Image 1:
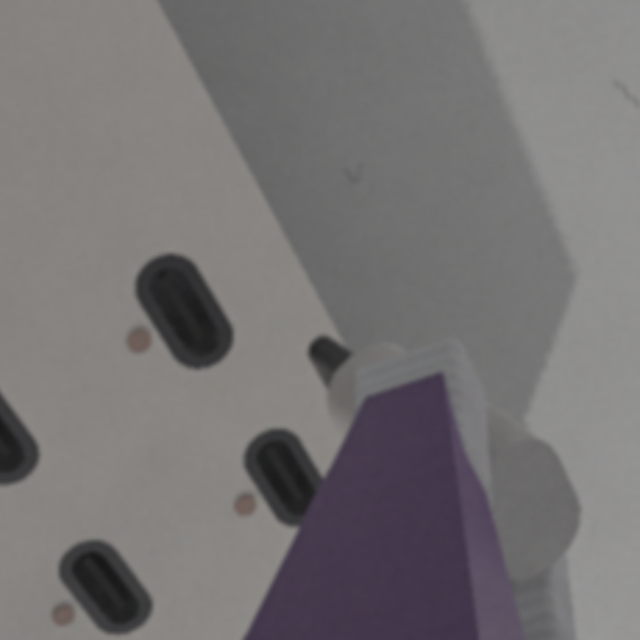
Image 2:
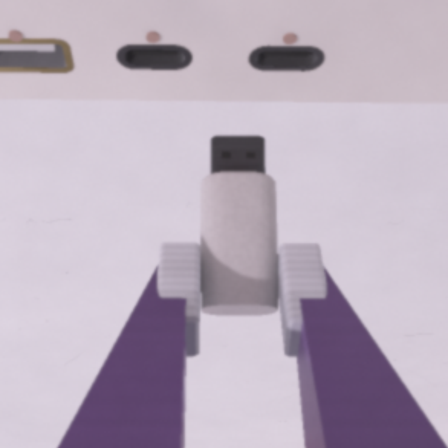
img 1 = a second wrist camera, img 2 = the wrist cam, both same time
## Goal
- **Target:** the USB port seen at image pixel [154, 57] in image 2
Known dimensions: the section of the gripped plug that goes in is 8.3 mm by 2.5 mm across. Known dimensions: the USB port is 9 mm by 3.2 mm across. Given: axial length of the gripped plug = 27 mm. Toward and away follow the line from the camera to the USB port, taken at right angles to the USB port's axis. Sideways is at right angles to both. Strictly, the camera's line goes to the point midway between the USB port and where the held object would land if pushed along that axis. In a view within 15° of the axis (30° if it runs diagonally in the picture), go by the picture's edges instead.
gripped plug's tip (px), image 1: (335, 375)
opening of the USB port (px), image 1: (287, 478)
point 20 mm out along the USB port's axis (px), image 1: (362, 605)
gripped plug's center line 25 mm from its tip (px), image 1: (511, 500)
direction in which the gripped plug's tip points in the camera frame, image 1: [-0.51, -0.38, 0.77]
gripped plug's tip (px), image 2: (237, 138)
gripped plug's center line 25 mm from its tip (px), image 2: (239, 299)
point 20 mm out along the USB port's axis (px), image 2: (149, 171)
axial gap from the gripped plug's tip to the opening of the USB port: 9 mm
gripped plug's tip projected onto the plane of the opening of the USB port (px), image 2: (236, 91)
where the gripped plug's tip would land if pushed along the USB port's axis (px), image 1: (301, 328)

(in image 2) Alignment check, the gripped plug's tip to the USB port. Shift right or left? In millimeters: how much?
left, 13 mm

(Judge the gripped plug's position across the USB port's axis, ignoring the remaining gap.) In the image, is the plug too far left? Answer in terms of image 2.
No

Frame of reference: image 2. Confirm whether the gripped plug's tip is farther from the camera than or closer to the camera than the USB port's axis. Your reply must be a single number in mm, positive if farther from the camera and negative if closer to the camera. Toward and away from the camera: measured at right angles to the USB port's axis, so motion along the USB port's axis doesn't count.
8

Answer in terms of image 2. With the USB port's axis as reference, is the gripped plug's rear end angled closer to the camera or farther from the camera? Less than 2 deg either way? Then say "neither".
farther

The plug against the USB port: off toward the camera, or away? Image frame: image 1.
toward the camera

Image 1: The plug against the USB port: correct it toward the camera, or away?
away
